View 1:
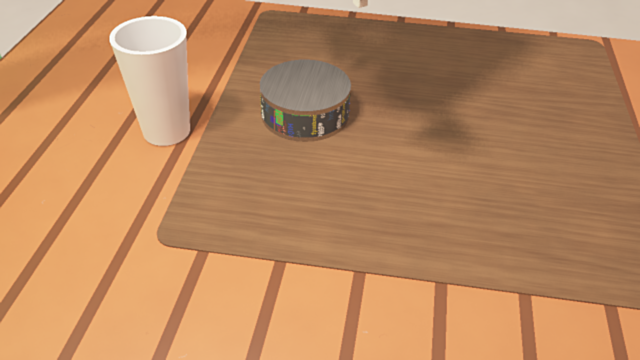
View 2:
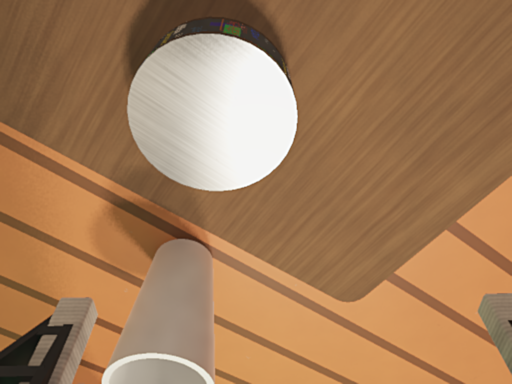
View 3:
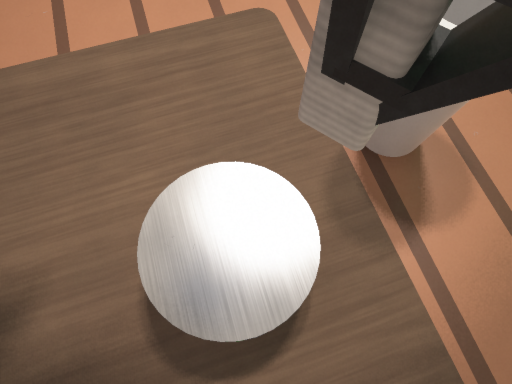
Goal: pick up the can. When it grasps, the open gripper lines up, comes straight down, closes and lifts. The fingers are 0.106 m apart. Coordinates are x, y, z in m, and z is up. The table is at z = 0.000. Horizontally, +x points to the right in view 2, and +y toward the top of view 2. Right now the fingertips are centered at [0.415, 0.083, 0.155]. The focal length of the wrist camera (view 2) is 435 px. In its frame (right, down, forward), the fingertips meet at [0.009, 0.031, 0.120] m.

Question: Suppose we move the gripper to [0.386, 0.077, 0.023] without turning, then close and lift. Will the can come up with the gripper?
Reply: Yes.

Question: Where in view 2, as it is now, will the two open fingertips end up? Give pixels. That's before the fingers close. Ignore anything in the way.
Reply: [118, 122] and [316, 119]

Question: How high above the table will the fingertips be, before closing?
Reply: 0.023 m

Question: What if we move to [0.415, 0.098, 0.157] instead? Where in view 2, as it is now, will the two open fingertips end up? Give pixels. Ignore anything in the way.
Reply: [80, 269] and [501, 265]
